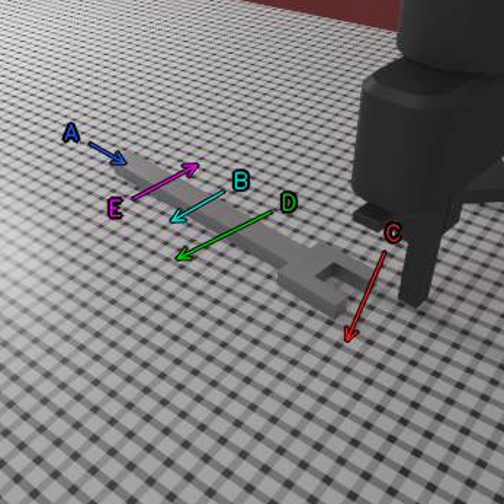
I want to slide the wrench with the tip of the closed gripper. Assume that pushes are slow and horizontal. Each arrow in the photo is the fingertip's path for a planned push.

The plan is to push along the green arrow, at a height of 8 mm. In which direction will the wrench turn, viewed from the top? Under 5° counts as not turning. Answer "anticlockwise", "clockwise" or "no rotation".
clockwise
